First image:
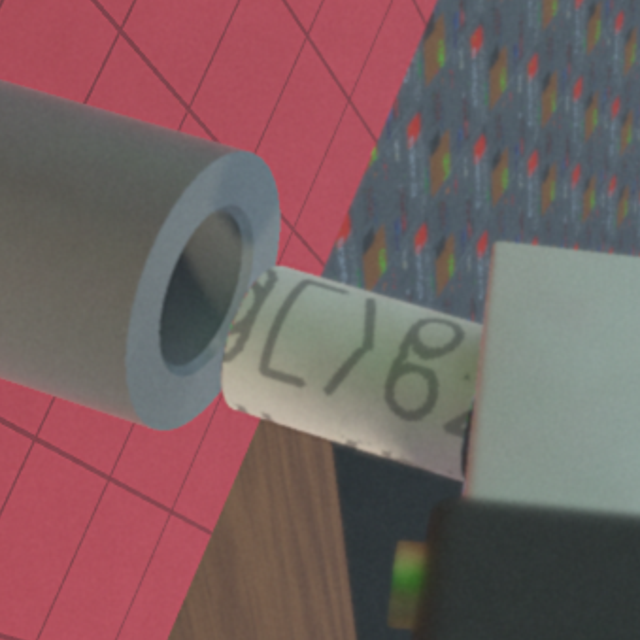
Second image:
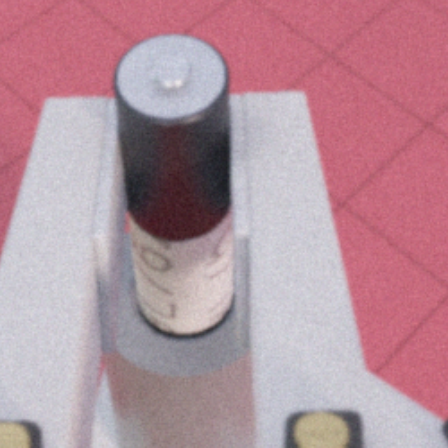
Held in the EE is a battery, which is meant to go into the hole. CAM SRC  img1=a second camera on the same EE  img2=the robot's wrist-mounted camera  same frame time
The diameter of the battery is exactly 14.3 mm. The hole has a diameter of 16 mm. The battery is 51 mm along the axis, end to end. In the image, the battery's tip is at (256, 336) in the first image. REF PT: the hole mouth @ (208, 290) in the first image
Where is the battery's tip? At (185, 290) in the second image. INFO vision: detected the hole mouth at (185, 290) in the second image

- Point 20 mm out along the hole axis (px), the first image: (391, 347)
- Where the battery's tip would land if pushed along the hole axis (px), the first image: (183, 313)
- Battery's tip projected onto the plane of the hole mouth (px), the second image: (186, 316)

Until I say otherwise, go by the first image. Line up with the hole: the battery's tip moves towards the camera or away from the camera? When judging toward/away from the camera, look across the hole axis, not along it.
Away

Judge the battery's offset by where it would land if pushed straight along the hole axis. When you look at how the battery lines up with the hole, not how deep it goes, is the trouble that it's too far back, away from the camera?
No
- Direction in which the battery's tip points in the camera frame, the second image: [0.00, 0.70, 0.71]
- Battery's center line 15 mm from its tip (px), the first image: (399, 380)
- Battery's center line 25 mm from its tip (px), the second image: (179, 194)
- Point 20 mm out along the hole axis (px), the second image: (180, 220)

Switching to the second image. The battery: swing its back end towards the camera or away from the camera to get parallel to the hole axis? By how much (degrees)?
1° towards
